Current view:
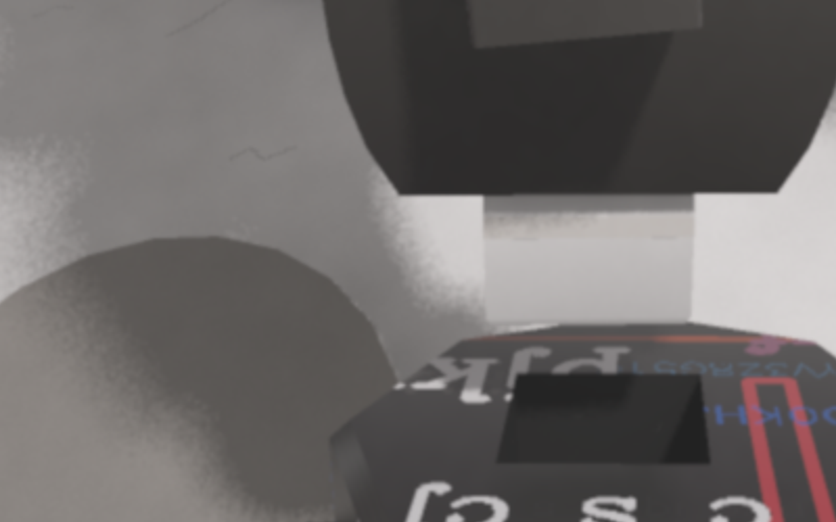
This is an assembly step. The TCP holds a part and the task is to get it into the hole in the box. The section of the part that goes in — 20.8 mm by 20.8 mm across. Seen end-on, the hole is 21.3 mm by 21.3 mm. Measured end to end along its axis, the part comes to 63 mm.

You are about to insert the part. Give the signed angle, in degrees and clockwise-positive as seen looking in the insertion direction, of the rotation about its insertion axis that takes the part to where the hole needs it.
+4°
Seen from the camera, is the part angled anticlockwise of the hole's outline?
Yes
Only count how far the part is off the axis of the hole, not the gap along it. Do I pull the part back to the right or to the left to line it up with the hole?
right
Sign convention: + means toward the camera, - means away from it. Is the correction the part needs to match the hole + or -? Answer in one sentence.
The correction is +.
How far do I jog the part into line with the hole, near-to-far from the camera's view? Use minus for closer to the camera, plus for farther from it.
-6.0 mm
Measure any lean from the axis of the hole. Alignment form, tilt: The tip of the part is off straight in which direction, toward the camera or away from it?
The tip is off straight by 4° away from the camera.
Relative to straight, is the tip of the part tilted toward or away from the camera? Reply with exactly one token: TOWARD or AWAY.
AWAY
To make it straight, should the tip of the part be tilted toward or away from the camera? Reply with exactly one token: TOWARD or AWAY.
TOWARD
